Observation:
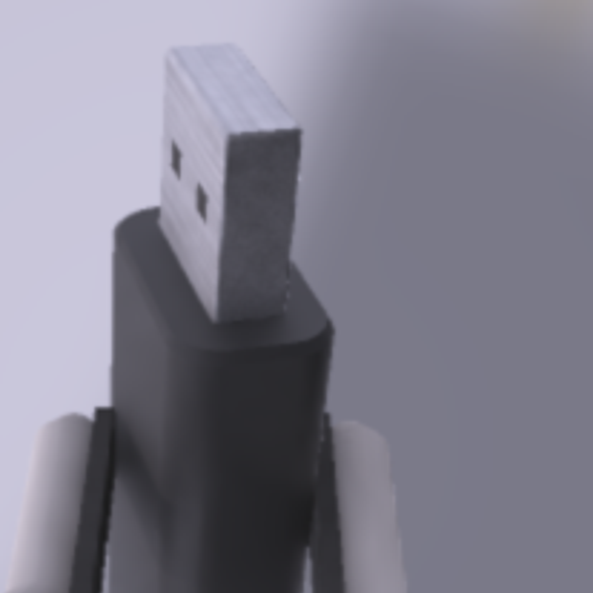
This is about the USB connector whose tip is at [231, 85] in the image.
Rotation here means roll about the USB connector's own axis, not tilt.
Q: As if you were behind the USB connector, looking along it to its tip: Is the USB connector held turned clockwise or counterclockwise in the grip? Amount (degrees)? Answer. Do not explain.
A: Clockwise, 18°
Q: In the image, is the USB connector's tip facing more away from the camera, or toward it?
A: Toward
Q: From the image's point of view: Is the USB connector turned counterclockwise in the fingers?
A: Yes
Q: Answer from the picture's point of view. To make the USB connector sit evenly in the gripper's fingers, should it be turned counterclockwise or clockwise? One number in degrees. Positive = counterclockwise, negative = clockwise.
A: -18
